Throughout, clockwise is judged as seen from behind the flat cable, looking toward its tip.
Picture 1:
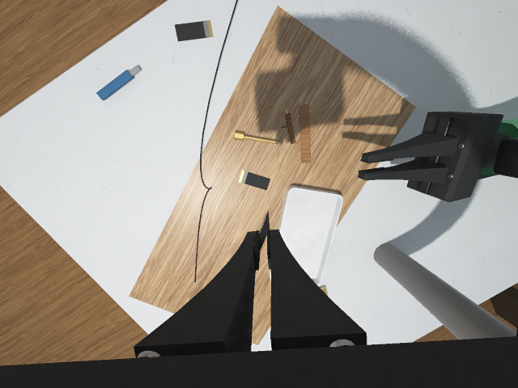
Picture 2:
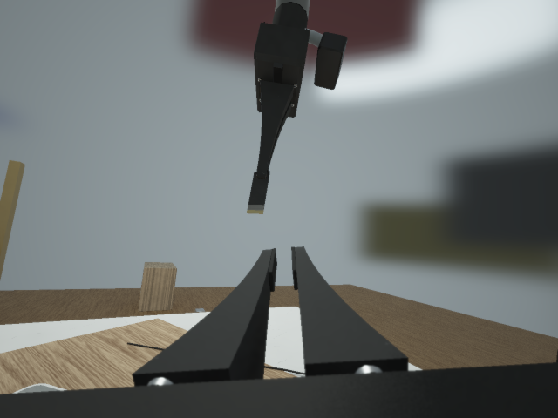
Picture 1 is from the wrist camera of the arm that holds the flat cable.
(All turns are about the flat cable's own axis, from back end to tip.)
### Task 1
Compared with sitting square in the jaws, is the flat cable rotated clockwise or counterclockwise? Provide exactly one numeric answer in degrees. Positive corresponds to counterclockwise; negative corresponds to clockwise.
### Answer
-27
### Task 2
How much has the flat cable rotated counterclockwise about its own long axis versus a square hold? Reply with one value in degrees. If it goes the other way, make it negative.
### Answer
-27
